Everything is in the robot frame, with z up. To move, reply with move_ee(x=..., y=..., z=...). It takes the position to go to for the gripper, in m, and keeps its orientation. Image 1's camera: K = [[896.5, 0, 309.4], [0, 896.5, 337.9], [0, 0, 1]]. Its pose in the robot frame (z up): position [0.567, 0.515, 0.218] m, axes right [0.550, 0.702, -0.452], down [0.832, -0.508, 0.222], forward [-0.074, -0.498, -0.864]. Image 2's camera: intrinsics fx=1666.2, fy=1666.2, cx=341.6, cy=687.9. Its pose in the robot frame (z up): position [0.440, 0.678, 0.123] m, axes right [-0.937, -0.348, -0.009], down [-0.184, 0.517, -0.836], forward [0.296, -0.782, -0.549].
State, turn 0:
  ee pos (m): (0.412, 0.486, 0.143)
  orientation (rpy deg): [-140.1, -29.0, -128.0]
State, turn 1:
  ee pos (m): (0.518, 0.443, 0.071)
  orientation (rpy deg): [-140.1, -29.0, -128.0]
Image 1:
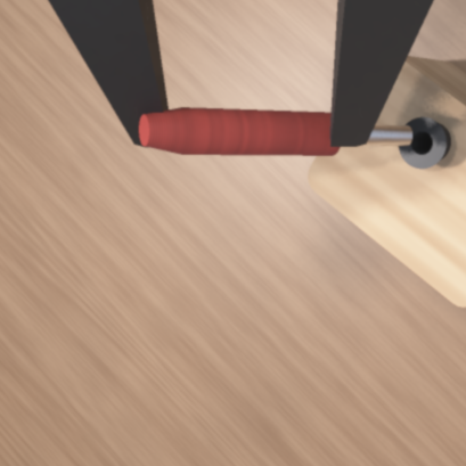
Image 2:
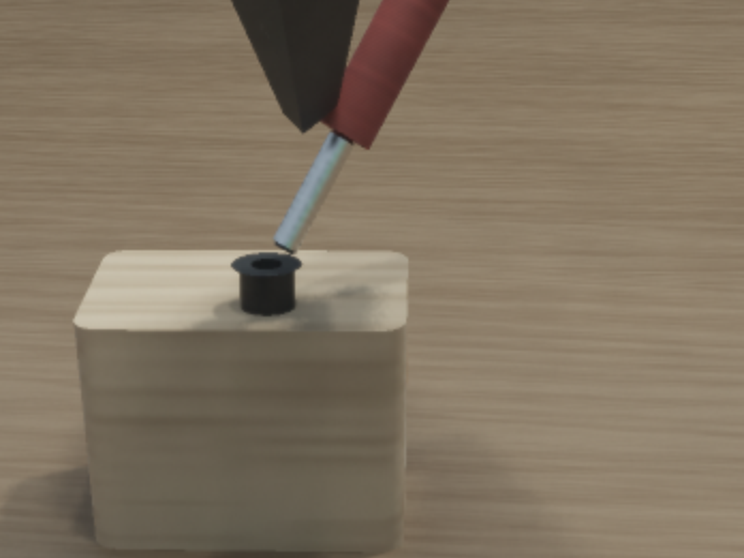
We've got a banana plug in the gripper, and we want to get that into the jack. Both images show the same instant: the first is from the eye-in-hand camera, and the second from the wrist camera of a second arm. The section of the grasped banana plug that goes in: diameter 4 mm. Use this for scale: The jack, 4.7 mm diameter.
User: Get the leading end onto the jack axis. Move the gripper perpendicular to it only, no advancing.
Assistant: move_ee(x=0.520, y=0.444, z=0.071)
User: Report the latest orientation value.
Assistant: [-140.1, -29.0, -128.0]
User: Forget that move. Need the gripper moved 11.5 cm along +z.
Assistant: move_ee(x=0.518, y=0.443, z=0.186)
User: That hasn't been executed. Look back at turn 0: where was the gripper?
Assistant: (0.412, 0.486, 0.143)
